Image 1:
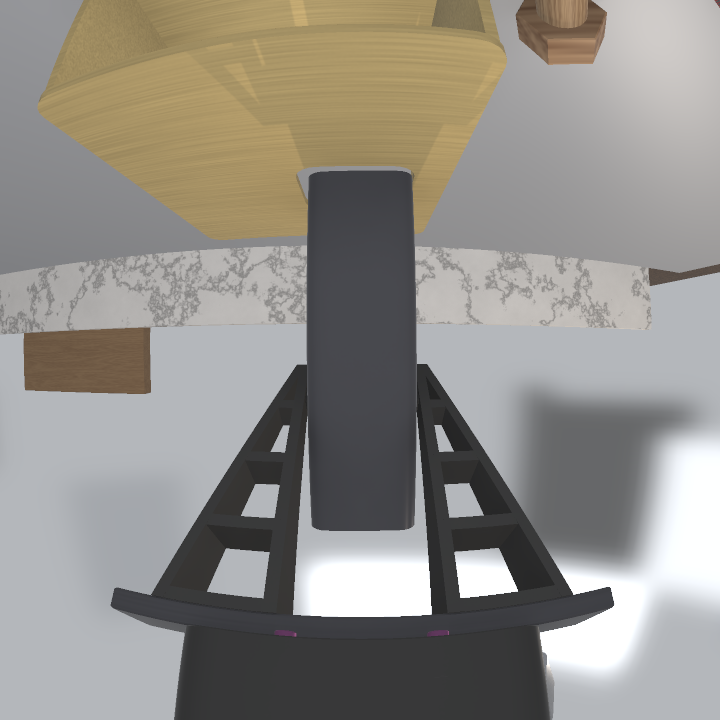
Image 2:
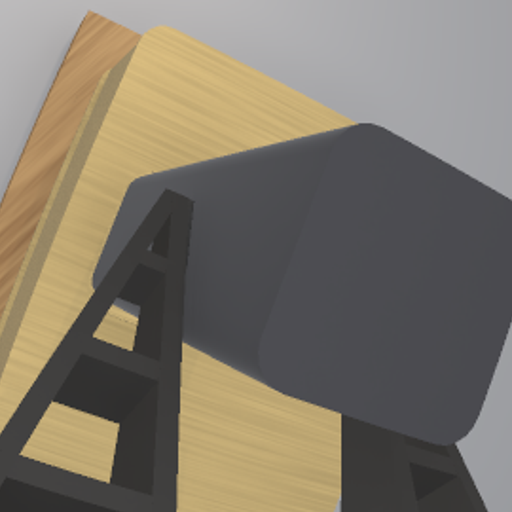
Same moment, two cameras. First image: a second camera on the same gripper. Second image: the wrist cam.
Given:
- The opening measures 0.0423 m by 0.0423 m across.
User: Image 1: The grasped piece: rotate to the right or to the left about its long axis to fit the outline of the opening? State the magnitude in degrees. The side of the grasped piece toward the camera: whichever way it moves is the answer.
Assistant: 0.0°
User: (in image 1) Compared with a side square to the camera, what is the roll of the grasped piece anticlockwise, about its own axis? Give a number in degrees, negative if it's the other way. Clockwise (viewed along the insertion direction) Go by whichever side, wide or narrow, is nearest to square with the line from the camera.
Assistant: 0.2
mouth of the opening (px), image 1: (355, 189)
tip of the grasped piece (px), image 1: (360, 190)
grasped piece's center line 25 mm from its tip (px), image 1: (361, 251)
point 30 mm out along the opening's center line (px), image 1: (355, 263)
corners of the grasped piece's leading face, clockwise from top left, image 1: (306, 172), (414, 171), (403, 207), (317, 208)
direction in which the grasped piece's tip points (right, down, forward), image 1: [-0.01, -1.00, -0.02]
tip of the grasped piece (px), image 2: (169, 255)
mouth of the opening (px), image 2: (174, 260)
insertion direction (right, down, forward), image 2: [-0.39, -0.01, 0.92]
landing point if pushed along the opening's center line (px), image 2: (169, 255)
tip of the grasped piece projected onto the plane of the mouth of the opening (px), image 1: (360, 190)
